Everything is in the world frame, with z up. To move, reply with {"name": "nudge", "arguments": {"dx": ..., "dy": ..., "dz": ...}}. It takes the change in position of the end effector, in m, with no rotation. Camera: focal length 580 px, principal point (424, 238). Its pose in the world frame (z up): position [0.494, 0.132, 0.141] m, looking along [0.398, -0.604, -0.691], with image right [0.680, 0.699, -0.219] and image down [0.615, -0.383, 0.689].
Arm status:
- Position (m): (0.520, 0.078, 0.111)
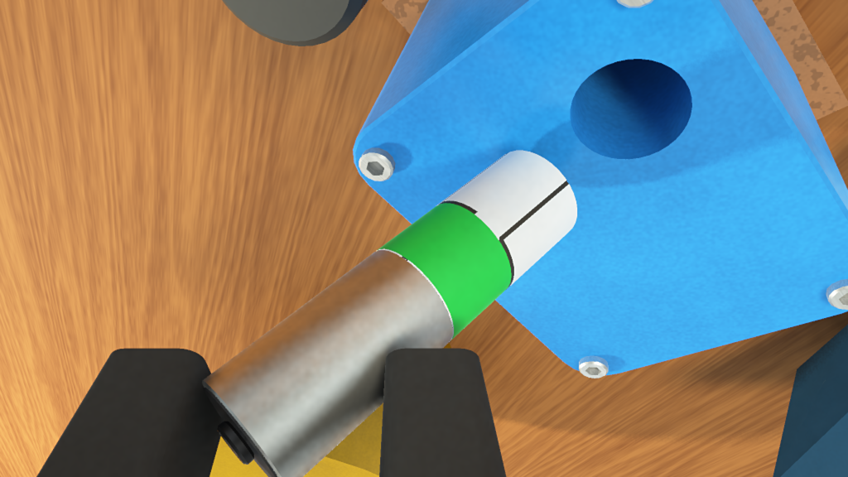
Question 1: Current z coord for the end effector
0.111
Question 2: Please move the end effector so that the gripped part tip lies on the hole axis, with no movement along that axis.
{"name": "nudge", "arguments": {"dx": -0.001, "dy": 0.015, "dz": 0.000}}
